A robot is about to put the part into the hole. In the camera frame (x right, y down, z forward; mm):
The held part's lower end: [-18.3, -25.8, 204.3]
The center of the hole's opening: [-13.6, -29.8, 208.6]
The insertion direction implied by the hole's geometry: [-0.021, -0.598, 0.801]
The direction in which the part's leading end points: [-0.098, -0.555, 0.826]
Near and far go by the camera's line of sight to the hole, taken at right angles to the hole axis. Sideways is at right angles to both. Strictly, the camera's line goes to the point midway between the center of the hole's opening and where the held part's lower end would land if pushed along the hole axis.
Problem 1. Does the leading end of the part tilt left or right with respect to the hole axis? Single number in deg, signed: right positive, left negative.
-4
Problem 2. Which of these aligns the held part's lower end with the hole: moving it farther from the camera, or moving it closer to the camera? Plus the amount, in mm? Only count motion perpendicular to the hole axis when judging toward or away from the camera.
1.2 mm closer
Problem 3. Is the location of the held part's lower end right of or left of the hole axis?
Left
